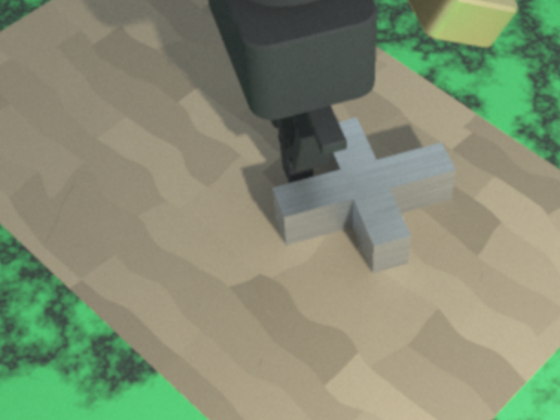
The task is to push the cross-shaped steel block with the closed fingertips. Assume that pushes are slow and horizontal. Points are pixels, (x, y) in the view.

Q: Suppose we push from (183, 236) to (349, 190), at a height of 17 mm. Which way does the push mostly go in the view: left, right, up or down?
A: right

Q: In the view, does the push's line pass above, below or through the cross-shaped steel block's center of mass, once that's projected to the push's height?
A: Through it

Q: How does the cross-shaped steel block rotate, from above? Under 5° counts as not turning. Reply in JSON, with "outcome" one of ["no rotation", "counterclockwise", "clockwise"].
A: {"outcome": "no rotation"}
